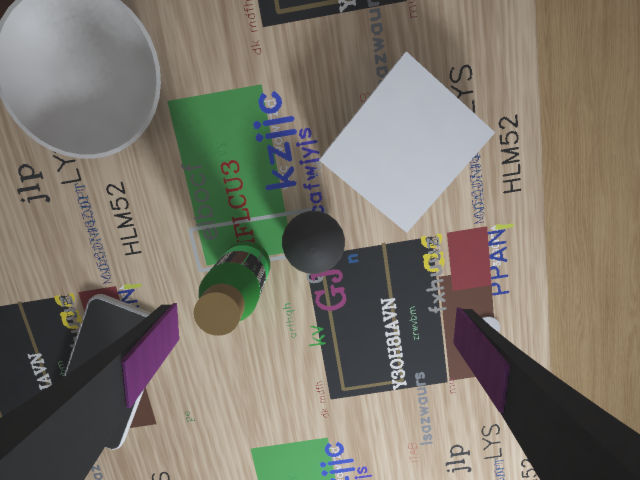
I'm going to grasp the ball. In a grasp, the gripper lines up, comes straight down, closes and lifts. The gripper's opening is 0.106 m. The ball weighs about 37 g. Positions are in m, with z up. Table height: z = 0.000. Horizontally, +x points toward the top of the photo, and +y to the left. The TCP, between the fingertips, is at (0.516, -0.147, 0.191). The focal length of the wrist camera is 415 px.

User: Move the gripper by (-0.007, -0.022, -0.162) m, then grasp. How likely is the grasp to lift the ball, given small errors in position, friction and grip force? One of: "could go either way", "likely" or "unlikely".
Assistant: likely
